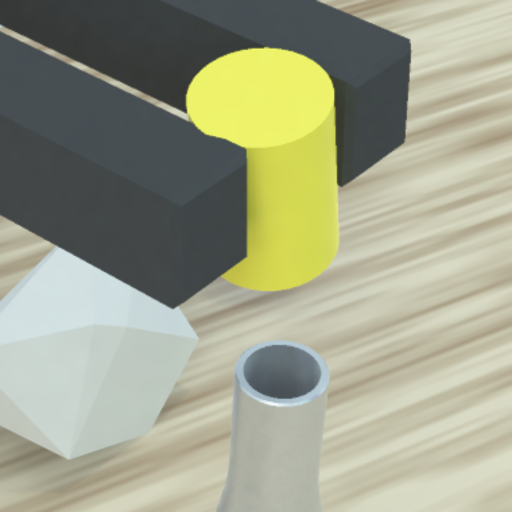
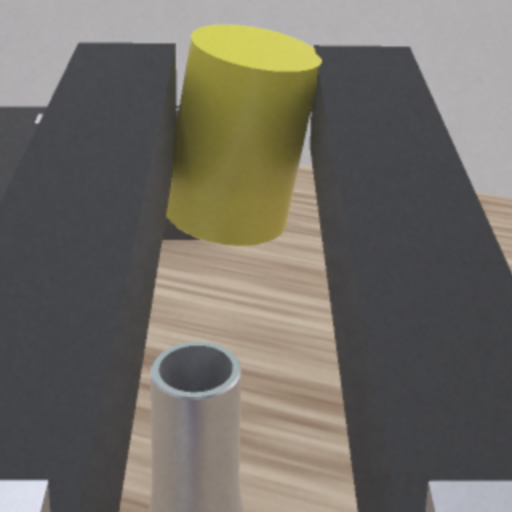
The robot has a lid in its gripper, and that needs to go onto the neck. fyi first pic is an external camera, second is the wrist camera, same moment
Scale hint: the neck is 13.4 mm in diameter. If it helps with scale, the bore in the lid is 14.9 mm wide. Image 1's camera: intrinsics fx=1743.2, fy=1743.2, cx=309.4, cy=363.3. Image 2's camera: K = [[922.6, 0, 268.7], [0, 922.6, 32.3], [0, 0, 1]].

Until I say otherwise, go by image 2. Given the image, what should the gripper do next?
Swing the lid's upper end 9 degrees left, pivoting on its lower end. Shift the lid 4.0 mm left and 0.7 mm away from the camera. Then push it straight on.
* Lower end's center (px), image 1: (271, 242)
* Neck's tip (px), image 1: (282, 371)
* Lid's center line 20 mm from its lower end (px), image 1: (262, 127)
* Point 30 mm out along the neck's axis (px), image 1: (296, 203)
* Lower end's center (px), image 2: (224, 213)
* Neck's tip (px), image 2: (195, 368)
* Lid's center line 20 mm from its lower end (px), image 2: (250, 80)
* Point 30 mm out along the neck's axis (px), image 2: (195, 182)
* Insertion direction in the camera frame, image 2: [-0.02, 0.96, 0.29]
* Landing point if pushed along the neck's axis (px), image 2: (223, 370)
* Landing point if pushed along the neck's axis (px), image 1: (261, 384)
